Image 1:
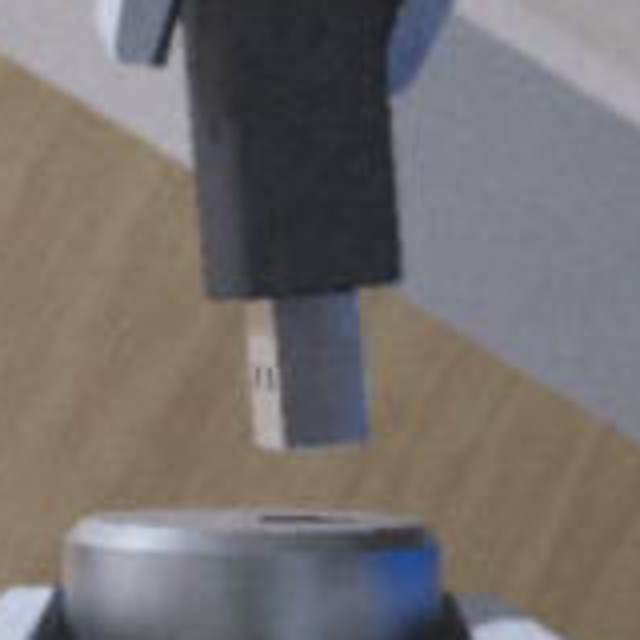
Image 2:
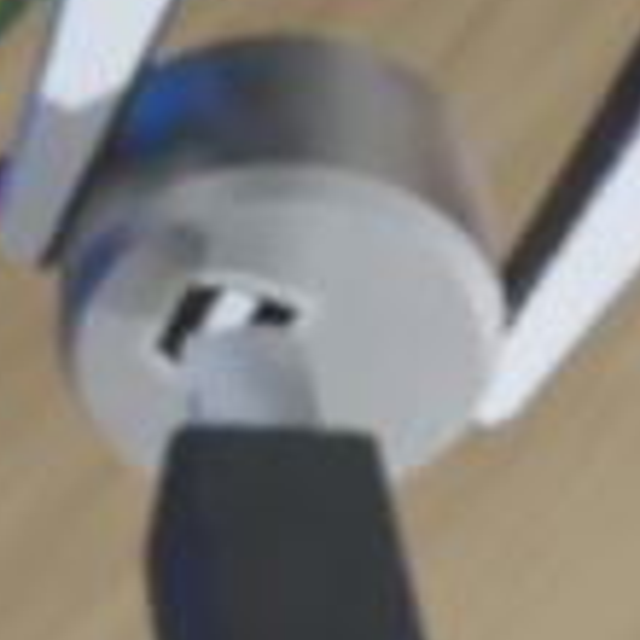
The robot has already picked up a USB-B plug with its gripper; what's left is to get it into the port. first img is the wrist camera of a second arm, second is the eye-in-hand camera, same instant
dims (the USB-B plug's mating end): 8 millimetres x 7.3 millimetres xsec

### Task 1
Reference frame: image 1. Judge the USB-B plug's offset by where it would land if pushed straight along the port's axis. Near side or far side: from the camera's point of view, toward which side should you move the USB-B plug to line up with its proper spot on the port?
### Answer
Far side

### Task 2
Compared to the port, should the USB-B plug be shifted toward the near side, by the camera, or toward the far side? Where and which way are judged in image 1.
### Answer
Toward the far side, 2 mm.

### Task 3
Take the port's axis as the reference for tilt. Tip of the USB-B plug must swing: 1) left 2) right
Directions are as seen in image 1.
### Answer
1

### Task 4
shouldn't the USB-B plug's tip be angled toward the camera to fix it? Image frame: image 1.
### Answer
yes
